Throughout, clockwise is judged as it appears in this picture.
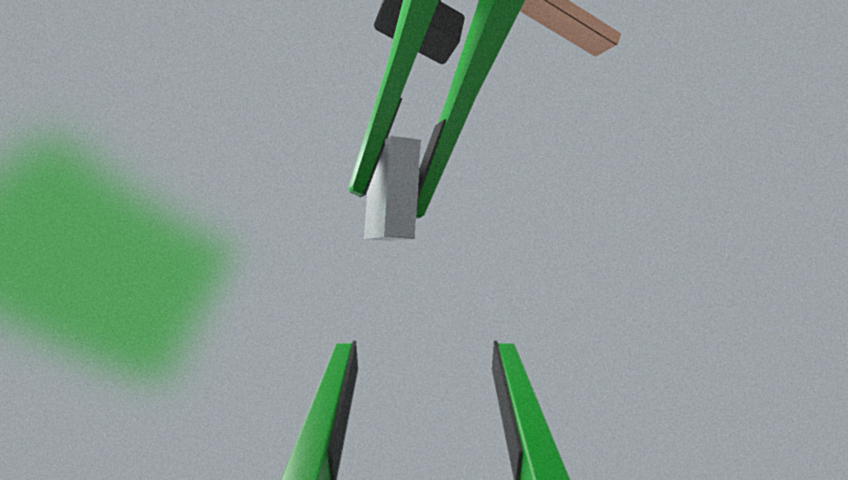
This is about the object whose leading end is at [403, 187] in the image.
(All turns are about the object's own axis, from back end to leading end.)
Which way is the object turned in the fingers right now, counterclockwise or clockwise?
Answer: counterclockwise
